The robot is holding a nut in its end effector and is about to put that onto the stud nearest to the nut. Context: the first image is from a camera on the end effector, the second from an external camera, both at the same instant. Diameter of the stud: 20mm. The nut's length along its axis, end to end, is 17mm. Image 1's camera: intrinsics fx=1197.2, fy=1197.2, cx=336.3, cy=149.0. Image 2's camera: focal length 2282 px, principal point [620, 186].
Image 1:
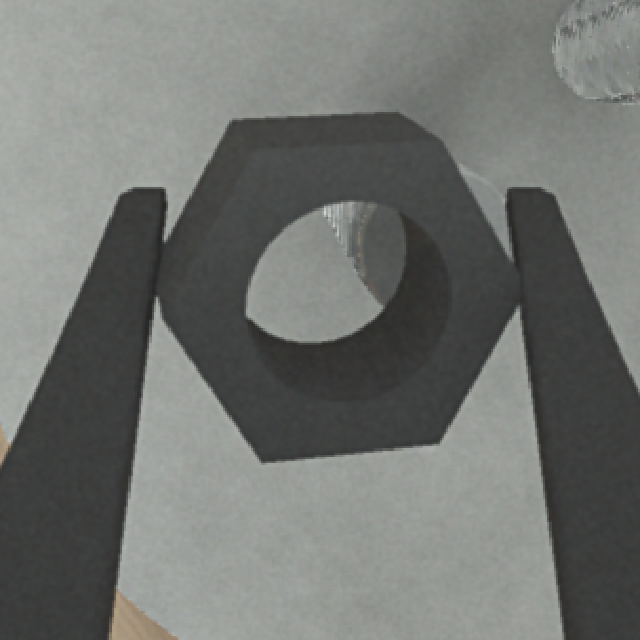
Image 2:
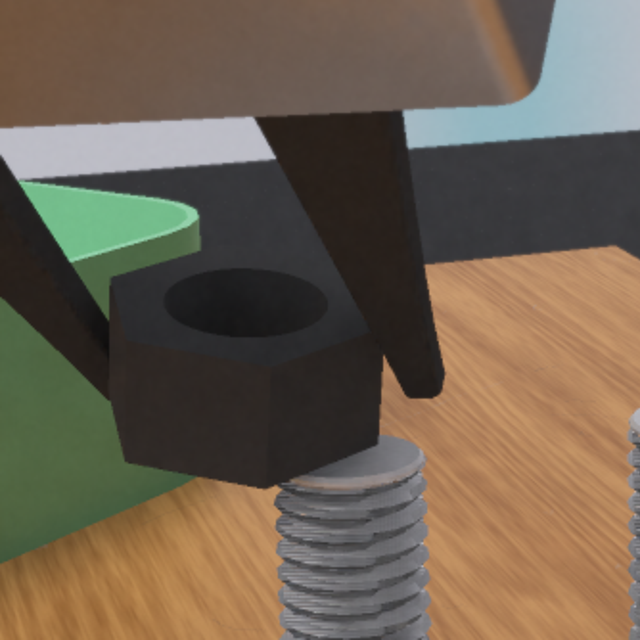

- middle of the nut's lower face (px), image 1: [317, 255]
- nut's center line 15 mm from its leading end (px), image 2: [245, 316]
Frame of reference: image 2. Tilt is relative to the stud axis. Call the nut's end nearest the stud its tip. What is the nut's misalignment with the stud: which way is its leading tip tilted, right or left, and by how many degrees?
Left, 4 degrees
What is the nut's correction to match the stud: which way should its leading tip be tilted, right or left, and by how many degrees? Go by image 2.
Right, 4 degrees
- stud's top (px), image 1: [440, 248]
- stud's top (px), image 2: [349, 455]
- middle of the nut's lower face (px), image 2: [242, 420]
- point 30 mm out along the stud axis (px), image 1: [493, 294]
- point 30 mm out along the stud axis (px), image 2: [341, 227]
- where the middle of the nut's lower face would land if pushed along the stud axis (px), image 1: [315, 250]
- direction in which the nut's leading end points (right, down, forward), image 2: [-0.09, 0.93, 0.37]
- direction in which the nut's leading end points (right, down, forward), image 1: [-0.21, -0.20, 0.96]
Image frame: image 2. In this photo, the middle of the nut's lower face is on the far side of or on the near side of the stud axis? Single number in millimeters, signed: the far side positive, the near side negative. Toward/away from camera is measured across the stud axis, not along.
5.4
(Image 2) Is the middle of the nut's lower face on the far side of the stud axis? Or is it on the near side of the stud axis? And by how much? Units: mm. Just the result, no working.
far side, 5.4 mm
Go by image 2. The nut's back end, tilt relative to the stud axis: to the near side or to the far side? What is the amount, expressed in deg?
near side, 11°
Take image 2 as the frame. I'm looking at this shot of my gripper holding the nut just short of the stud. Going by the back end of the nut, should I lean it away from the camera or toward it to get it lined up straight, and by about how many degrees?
Away from the camera, 11°
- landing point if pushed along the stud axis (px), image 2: [243, 448]
